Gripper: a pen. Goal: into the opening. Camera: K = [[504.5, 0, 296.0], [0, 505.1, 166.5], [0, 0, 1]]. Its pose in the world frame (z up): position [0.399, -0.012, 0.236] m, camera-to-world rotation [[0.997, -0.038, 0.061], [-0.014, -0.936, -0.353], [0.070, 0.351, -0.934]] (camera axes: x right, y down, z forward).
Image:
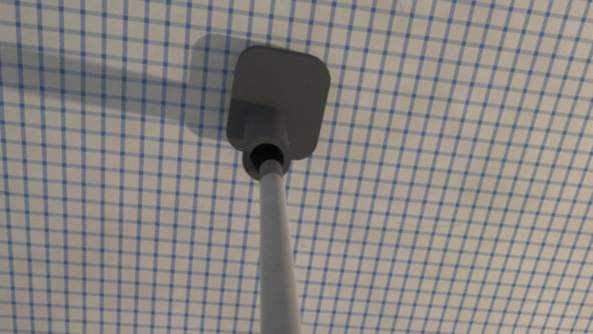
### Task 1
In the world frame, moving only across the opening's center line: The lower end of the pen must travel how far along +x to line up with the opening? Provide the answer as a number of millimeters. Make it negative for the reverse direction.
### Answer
-1.4

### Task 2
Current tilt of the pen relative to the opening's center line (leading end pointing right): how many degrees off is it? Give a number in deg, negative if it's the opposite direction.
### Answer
0.0

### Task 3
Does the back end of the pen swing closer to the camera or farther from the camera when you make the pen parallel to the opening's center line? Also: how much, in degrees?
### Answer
0.0 degrees

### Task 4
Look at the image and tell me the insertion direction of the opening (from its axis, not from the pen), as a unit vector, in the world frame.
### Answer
[0.00, 0.00, -1.00]

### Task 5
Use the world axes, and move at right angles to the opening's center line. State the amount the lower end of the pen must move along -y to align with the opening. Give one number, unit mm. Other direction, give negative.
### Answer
-2.7

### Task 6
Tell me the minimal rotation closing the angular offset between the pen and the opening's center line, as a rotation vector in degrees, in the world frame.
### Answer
[0, 0, 0]

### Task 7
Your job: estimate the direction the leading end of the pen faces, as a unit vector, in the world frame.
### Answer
[0.00, 0.00, -1.00]

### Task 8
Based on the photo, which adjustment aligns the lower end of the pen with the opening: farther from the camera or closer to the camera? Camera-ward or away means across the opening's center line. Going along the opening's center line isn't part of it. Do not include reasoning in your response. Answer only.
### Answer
Closer

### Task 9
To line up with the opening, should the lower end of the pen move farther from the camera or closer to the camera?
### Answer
Closer
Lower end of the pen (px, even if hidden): (270,169)
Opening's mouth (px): (266,159)
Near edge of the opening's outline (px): (265,143)
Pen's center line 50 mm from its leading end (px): (275,234)
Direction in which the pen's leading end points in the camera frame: [-0.07, -0.35, 0.93]
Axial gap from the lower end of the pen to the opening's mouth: 3.4 mm
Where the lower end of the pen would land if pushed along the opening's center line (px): (270,166)
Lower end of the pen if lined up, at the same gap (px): (266,162)
